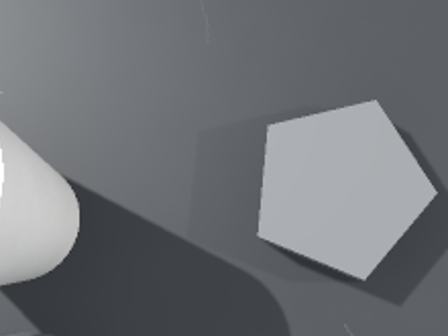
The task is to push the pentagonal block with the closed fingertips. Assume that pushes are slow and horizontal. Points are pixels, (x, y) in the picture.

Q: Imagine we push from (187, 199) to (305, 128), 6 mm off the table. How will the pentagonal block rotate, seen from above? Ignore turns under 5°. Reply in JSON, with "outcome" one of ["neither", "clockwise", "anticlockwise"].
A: {"outcome": "clockwise"}
